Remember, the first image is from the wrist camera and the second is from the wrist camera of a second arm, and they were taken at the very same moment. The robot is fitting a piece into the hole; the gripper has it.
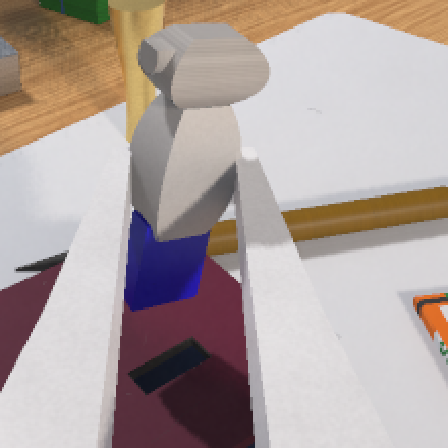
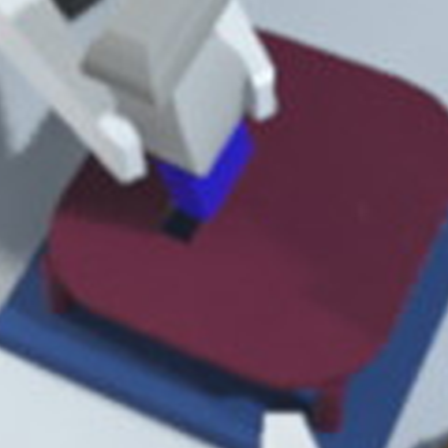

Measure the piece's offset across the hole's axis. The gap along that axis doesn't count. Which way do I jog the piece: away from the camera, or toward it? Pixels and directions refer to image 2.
away

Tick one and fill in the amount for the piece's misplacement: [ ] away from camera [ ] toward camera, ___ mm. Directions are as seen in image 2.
Toward camera, 3.7 mm

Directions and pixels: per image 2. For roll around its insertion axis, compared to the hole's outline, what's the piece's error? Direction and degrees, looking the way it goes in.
Clockwise 5°

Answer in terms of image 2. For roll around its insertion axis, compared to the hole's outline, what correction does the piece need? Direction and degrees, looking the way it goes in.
Counterclockwise 5°

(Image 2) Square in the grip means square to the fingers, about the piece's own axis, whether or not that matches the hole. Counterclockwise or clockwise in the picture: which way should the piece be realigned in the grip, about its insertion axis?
clockwise

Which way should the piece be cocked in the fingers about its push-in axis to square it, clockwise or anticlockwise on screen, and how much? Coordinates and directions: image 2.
clockwise, 30°

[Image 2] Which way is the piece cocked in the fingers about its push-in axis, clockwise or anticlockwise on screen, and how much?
anticlockwise, 30°

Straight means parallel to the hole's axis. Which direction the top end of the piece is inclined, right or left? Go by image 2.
It is inclined to the left.

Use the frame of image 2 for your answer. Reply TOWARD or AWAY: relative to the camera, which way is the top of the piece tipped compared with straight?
TOWARD

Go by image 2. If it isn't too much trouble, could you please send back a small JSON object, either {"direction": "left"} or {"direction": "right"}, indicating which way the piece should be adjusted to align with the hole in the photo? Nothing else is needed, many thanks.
{"direction": "left"}

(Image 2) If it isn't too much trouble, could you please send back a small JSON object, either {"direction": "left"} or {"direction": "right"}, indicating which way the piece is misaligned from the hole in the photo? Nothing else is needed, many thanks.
{"direction": "right"}

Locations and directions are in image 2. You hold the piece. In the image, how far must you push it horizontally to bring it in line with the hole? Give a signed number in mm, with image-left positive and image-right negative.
+4.4 mm
